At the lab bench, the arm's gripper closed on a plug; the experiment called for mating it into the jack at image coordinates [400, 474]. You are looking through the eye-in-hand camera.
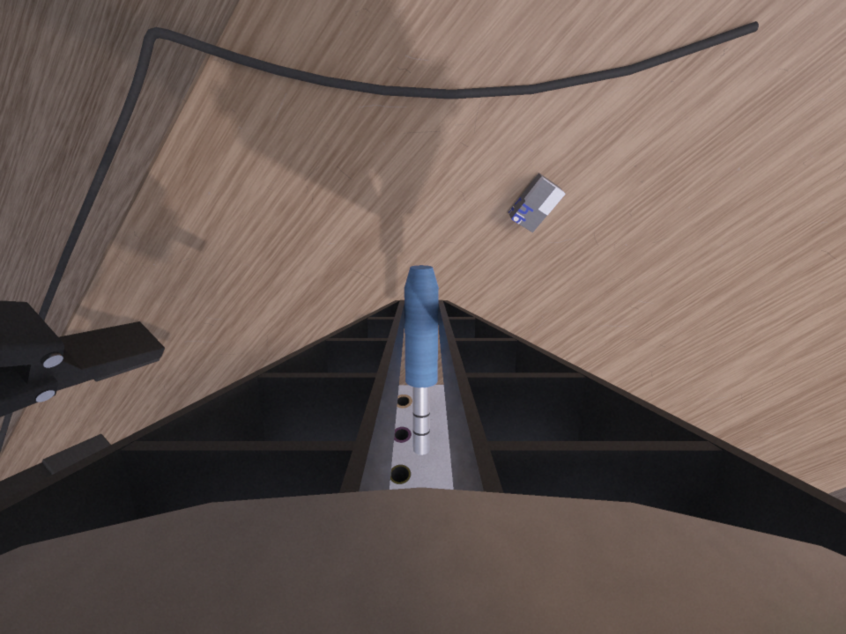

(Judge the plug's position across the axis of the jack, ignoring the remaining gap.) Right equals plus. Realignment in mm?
-9 mm
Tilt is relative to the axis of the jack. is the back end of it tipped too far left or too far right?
right
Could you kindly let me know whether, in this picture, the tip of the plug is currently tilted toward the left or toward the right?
The tip is tilted toward the left.
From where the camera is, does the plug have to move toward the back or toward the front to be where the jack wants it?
front
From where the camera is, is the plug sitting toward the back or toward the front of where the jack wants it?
back
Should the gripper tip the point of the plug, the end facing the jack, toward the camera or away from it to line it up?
Away from it
